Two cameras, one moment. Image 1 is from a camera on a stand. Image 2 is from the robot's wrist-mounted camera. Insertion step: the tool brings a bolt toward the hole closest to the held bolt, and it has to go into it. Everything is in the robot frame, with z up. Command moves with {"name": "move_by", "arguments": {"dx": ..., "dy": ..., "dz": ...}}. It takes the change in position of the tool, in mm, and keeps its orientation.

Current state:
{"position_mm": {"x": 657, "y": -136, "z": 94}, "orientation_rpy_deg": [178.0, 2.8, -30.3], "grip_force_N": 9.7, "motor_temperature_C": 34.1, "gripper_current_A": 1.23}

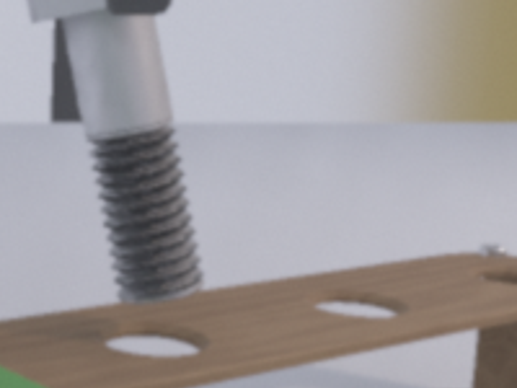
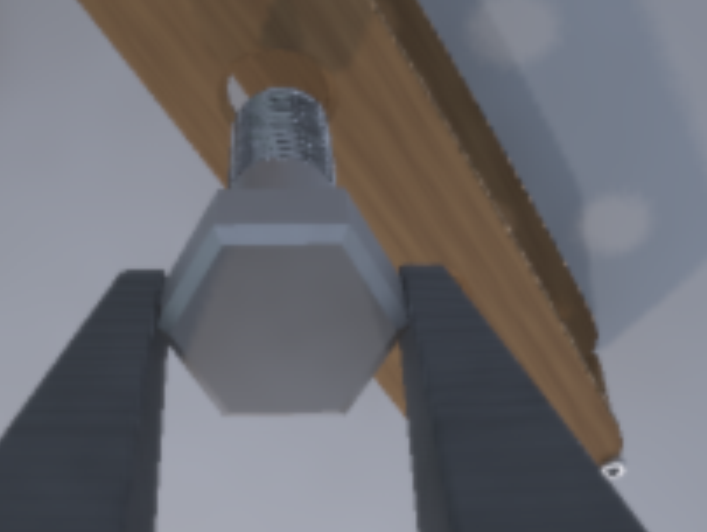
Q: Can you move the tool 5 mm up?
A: {"name": "move_by", "arguments": {"dx": 0, "dy": 0, "dz": 5}}
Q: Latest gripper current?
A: 1.23 A
